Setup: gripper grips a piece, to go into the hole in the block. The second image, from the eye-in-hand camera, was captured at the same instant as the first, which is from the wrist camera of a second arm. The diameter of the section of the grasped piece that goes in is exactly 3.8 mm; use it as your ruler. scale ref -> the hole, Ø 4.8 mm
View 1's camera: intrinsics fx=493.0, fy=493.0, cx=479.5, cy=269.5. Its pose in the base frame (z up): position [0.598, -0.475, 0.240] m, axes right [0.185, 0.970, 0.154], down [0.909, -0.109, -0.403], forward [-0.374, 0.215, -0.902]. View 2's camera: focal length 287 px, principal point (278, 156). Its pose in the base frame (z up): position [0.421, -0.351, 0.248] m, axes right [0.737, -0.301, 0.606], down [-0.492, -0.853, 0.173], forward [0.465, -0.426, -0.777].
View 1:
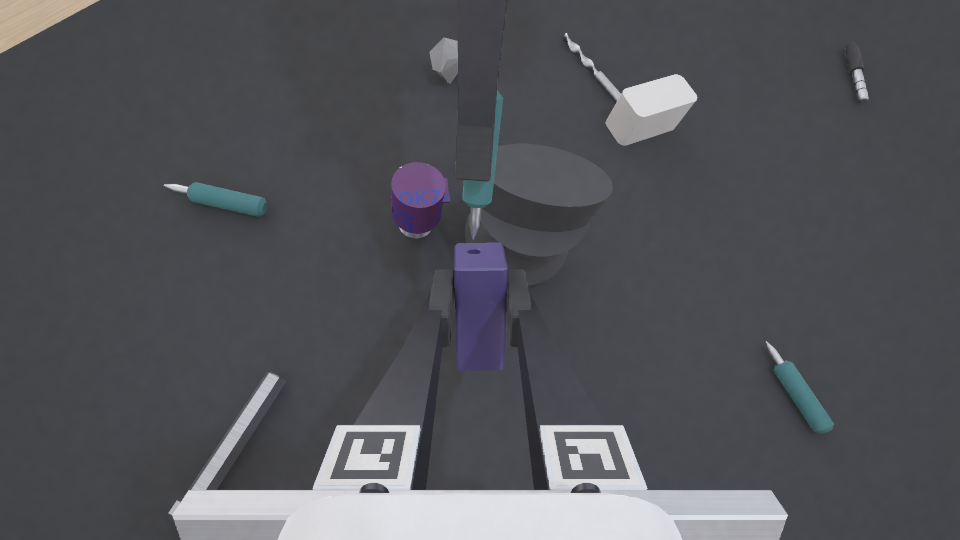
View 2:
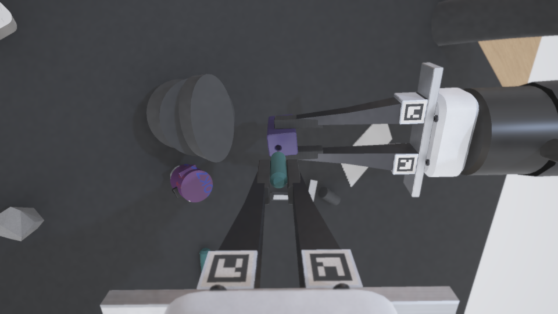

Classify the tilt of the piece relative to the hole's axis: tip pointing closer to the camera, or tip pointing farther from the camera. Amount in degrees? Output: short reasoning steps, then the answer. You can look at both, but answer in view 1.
If it were straight, the piece would be seen about 66° from end-on
It's seen about 65° from end-on
Its rear end leans 66 - 65 = 1° closer to the camera, so its tip points farther from the camera
Answer: farther, 1°
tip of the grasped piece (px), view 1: (473, 239)
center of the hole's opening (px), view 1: (474, 250)
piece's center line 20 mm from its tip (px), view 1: (478, 186)
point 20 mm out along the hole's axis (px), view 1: (473, 198)
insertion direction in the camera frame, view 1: [0.00, 0.89, 0.47]
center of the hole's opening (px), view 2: (278, 148)
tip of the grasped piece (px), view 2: (278, 151)
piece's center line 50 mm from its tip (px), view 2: (278, 180)
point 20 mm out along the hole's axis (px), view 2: (278, 160)
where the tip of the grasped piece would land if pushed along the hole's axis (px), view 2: (278, 148)
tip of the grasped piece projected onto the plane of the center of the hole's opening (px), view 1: (473, 250)
